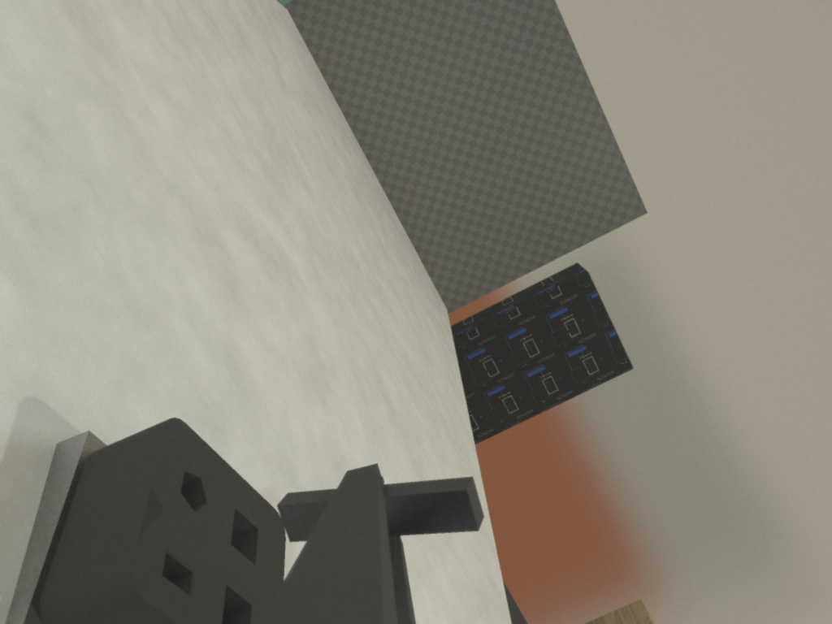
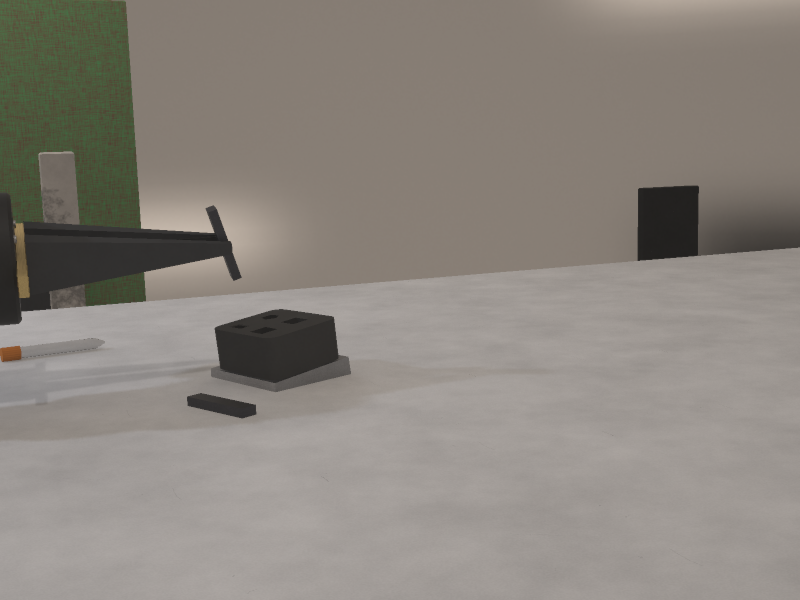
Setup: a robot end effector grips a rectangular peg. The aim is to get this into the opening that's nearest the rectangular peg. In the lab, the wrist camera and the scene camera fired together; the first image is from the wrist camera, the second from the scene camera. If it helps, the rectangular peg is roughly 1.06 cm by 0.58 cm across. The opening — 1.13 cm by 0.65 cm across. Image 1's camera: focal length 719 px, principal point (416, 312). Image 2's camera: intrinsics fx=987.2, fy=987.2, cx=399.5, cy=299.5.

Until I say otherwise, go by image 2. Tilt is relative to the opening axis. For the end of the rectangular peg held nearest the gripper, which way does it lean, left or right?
left
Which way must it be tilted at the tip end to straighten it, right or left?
left
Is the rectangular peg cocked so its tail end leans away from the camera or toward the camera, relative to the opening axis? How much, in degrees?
toward, 12°
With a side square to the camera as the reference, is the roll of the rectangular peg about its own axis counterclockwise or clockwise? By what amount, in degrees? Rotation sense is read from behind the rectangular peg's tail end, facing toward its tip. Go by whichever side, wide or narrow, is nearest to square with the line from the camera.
Unclear from this view: probably between 13° clockwise and 17° counterclockwise. I'd look again from closer, or from another side.
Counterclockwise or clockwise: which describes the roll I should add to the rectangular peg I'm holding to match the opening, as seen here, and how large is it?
Counterclockwise, 26°.
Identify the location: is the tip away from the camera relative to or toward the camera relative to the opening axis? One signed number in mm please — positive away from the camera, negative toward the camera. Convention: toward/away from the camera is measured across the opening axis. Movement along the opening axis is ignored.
2.9
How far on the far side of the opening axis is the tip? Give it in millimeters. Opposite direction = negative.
2.9
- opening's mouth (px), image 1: (179, 573)
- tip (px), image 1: (288, 517)
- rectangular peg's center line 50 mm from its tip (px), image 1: (475, 503)
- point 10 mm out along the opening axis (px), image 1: (212, 560)
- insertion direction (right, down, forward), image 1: [-0.90, 0.39, 0.19]
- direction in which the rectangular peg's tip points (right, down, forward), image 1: [-0.91, 0.17, 0.37]
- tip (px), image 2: (236, 276)
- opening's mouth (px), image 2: (239, 326)
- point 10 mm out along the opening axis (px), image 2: (237, 311)
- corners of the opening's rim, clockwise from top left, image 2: (230, 326), (238, 324), (248, 326), (240, 328)
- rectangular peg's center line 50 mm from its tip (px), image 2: (211, 208)
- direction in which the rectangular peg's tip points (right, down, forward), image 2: [0.25, 0.87, 0.43]
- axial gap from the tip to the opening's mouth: 33.2 mm
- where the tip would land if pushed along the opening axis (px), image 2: (242, 324)
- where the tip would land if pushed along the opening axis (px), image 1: (179, 559)
